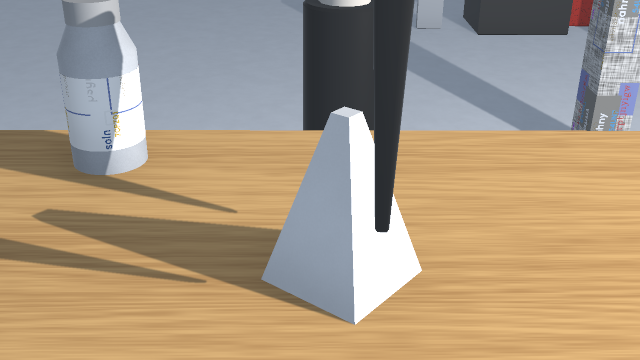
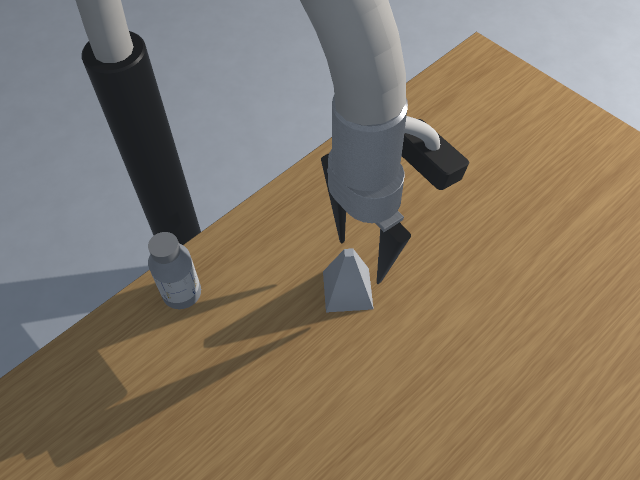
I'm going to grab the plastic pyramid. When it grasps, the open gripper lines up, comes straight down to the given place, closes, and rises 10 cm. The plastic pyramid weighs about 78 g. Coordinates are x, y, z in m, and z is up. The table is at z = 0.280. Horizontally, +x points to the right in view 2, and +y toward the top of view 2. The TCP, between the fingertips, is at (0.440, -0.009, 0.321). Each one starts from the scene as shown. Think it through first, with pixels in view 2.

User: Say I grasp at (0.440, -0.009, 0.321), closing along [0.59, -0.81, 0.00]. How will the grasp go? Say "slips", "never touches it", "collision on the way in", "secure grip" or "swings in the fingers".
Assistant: Open fingertips: (343, 243) and (377, 282)
Their height above the table: 0.041 m
Way in: clear.
The fingers overlap it by 0.015 m from their tips.
They meet a corner or a slope.
That's too steep for friction to hold.
Answer: slips

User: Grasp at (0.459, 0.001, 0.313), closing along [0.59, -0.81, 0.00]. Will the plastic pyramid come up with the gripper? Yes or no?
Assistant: Open fingertips: (359, 239) and (394, 277)
Their height above the table: 0.033 m
Way in: clear.
Between the pads: nothing. They close 0.012 m to the side of it.
Answer: No

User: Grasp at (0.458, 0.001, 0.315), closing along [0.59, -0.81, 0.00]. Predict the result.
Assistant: Open fingertips: (358, 238) and (393, 276)
Their height above the table: 0.035 m
Way in: clear.
Between the pads: nothing. They close 0.012 m to the side of it.
Answer: The fingers miss it, and close on air.

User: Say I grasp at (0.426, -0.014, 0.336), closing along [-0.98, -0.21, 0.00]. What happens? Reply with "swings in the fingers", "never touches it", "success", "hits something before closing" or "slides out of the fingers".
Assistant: Open fingertips: (318, 264) and (375, 253)
Their height above the table: 0.056 m
Way in: clear.
The fingers overlap it by 0.023 m from their tips.
Width at the pads: 0.021 m
Once gripped, the pads press on it about 15° from head-on.
Weight: about 78 g
Center of mass: (348, 279), 0.006 m horizontally from the middle of where it's gripped
The pads can hold that.
Answer: success

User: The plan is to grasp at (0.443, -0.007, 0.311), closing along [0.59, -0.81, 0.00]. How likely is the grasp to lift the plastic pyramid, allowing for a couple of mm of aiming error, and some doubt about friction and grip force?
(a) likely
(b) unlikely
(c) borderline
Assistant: Open fingertips: (345, 246) and (379, 284)
Their height above the table: 0.031 m
Way in: clear.
The fingers overlap it by 0.015 m from their tips.
They meet a corner or a slope.
That's too steep for friction to hold.
Answer: b

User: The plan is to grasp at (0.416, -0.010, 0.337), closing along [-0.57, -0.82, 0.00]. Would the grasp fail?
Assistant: Open fingertips: (321, 276) and (353, 235)
Their height above the table: 0.057 m
Way in: clear.
The fingers overlap it by 0.006 m from their tips.
They meet a corner or a slope.
That's too steep for friction to hold.
Answer: Yes.

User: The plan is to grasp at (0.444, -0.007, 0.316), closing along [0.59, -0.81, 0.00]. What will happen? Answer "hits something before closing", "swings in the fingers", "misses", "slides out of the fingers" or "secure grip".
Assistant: Open fingertips: (346, 243) and (380, 282)
Their height above the table: 0.036 m
Way in: clear.
The fingers overlap it by 0.010 m from their tips.
They meet a corner or a slope.
That's too steep for friction to hold.
Answer: slides out of the fingers

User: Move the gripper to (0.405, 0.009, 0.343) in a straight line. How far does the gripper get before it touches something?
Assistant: Path of the gripper's tip: (360, 262) to (327, 237)
Height above the table: 0.041 m to 0.063 m
After 0.023 m, a finger hits the plastic pyramid at (359, 270).
Answer: About 0.023 m
